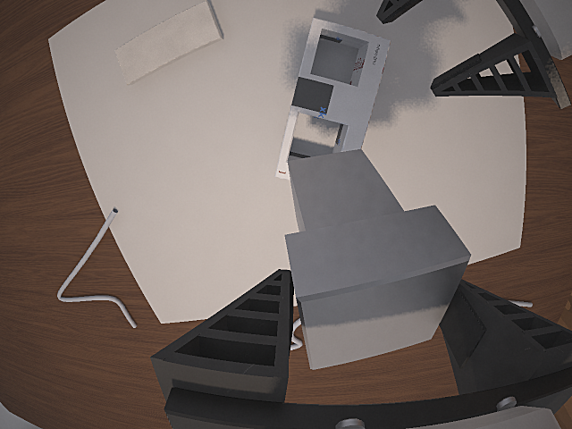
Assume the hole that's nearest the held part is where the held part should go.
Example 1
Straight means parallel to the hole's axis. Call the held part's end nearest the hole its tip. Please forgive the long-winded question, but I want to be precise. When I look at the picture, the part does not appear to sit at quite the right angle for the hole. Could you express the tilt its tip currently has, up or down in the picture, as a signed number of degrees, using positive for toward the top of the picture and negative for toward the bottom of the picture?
+15°
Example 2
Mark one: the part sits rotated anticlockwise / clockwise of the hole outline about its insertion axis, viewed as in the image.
anticlockwise
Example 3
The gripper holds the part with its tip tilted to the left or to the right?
The tip is tilted to the left.
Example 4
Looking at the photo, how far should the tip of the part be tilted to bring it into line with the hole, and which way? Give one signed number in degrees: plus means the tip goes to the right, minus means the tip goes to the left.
9°
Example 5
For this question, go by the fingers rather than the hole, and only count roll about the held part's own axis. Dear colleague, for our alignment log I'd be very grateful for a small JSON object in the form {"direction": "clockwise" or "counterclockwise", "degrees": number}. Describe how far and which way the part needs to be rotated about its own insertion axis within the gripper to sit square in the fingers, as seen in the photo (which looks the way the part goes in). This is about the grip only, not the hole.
{"direction": "clockwise", "degrees": 12}
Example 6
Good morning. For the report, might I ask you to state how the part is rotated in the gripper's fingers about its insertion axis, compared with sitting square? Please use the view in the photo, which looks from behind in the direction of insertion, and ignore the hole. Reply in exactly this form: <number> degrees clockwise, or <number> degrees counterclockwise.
12 degrees counterclockwise
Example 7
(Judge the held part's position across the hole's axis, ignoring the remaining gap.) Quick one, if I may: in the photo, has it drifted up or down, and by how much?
Down, 9 mm
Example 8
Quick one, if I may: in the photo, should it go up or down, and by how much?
Up, 9 mm
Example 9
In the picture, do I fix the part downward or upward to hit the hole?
Fix it upward in the picture.
